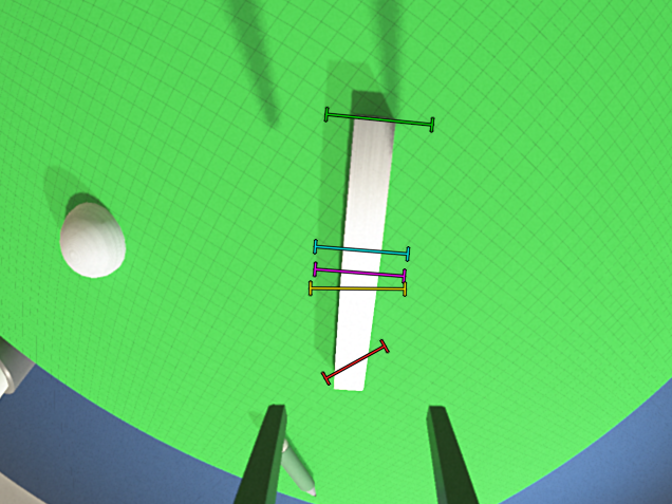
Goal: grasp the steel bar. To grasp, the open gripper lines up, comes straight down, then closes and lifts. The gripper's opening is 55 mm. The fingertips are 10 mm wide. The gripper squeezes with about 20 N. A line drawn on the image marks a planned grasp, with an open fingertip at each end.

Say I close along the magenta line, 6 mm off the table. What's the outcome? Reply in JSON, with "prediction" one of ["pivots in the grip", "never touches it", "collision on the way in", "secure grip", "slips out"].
{"prediction": "secure grip"}
